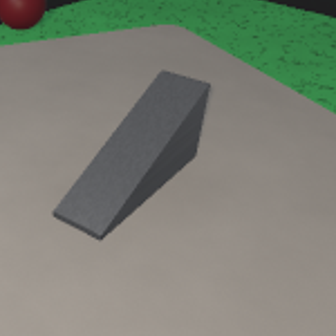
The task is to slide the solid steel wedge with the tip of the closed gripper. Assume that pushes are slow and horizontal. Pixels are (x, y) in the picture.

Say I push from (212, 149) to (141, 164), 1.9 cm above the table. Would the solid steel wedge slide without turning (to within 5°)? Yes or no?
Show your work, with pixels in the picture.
In the picture, it goes mostly left.
The center of mass is at (146, 149). Projected to the push's height, it's at (147, 140).
The push's line passes below the center of mass.
Pushing left, below the center of mass, turns it clockwise.
Answer: No
